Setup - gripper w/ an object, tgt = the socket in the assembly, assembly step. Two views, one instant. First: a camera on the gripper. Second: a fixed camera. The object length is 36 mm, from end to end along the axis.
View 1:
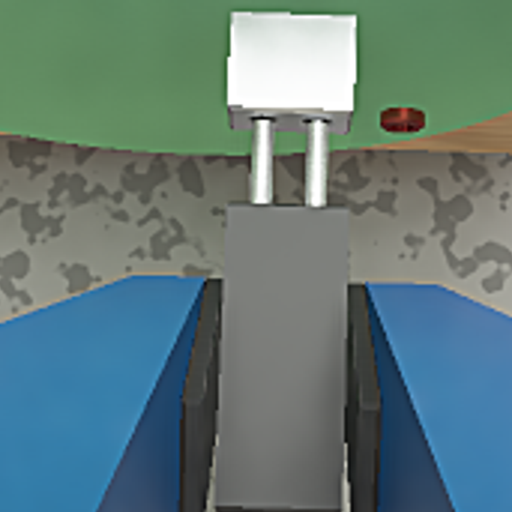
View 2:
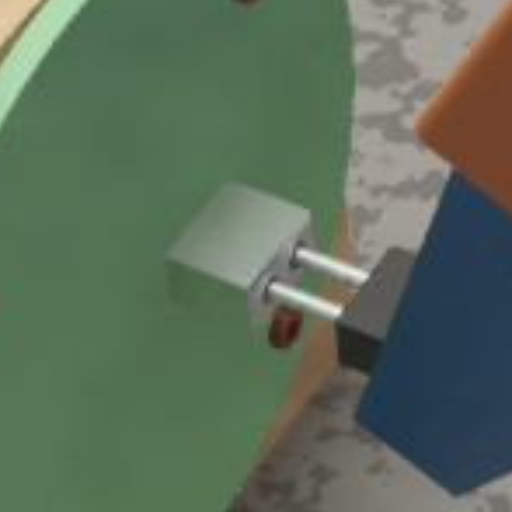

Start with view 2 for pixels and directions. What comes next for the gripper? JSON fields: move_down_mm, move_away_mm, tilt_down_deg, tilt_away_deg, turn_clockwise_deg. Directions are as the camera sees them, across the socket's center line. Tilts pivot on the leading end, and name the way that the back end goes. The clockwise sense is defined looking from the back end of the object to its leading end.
{"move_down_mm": 0.1, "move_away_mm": 0.0, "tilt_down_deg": 0, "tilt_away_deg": 0, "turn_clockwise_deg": 0}
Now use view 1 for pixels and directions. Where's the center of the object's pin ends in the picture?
(290, 124)
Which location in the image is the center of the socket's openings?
(289, 122)
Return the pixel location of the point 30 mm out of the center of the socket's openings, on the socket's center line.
(278, 441)
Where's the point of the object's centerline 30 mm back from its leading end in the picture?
(280, 443)
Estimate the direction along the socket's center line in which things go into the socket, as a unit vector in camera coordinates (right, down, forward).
[0.03, -0.96, 0.26]
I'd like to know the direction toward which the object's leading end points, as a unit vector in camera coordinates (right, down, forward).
[0.03, -0.96, 0.26]
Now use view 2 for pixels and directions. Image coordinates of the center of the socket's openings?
(284, 273)
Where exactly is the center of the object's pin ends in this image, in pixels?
(286, 273)
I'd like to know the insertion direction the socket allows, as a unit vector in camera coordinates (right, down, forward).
[-0.90, -0.36, 0.26]
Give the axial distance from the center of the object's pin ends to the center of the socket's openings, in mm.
0.2 mm
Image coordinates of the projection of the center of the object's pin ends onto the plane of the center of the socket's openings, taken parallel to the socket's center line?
(284, 272)
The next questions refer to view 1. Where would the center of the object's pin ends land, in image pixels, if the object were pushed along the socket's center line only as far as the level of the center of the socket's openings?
(290, 122)
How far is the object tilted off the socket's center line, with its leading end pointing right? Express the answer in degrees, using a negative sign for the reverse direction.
0
